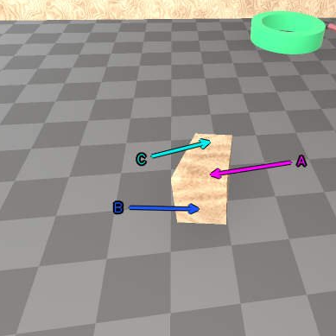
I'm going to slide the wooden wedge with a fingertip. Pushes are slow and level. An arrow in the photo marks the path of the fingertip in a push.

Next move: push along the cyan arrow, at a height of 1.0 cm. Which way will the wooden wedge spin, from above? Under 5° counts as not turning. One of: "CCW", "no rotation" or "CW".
CW

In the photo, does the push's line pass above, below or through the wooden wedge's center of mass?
Above it

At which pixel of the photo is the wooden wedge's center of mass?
[206, 173]

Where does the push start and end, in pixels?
From [152, 156] to [208, 142]
